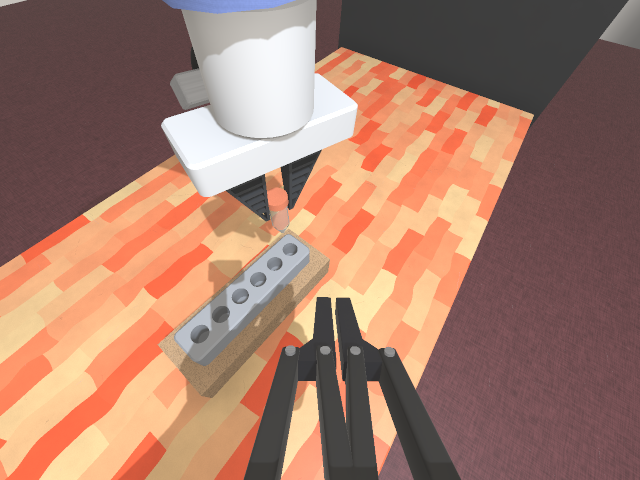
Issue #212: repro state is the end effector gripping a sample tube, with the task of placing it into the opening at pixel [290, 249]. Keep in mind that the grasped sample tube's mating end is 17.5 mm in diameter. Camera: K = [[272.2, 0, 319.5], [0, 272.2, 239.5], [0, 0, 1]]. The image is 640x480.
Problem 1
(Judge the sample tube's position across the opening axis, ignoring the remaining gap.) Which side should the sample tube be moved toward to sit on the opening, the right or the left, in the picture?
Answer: right

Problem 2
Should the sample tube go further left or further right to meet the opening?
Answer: right

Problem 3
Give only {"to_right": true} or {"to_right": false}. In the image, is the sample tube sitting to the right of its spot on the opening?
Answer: {"to_right": false}

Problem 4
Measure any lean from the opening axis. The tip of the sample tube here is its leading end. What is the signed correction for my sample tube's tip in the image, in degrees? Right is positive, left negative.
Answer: -2°

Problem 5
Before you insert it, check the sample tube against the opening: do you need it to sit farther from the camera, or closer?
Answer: Farther

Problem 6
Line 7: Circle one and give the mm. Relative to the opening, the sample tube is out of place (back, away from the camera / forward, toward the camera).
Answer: Forward, toward the camera, 10.2 mm
